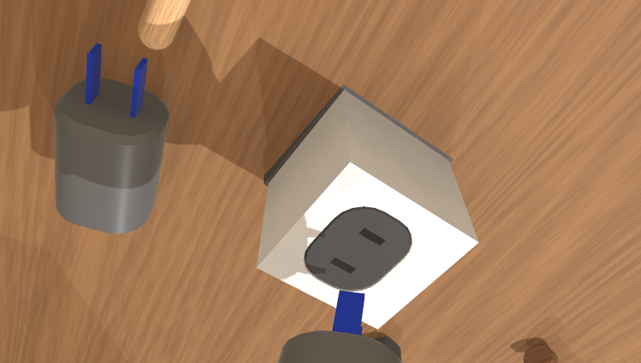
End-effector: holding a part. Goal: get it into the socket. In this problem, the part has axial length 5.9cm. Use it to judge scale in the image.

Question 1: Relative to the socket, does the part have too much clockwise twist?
No.
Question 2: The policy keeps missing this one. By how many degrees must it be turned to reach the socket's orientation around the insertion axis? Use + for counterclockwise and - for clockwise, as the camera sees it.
-35°
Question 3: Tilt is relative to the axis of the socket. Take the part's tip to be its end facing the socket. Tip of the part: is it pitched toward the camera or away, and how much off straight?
Toward, 2°
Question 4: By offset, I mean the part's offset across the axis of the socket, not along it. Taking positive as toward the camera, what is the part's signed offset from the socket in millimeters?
-6 mm
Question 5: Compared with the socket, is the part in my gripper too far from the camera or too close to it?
It's too far from the camera.
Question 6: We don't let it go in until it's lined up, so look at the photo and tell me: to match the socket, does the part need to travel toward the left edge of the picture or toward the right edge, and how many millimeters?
Toward the right edge, 3 mm
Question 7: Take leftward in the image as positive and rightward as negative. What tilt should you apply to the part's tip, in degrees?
10°
